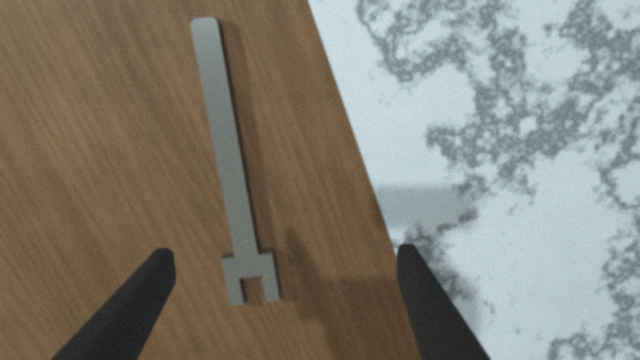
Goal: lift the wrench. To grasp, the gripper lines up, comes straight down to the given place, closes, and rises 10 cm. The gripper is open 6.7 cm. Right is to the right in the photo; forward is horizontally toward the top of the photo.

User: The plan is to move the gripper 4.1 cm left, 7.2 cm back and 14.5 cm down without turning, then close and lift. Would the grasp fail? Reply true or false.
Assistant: false

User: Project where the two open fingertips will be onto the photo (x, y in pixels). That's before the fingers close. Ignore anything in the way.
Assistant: [183, 260] and [290, 258]

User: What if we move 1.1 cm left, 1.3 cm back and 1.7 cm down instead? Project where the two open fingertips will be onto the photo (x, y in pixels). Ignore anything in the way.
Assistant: [160, 276] and [356, 273]

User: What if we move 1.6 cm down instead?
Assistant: [187, 242] and [389, 239]

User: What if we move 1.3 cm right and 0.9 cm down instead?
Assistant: [223, 251] and [432, 247]

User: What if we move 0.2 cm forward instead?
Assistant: [174, 258] and [397, 254]

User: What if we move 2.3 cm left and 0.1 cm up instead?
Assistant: [96, 267] and [320, 263]

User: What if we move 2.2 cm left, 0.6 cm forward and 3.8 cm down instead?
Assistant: [141, 202] and [321, 199]

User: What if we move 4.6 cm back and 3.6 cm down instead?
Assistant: [210, 327] and [376, 324]

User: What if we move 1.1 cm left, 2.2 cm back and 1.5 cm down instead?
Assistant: [160, 301] and [354, 297]
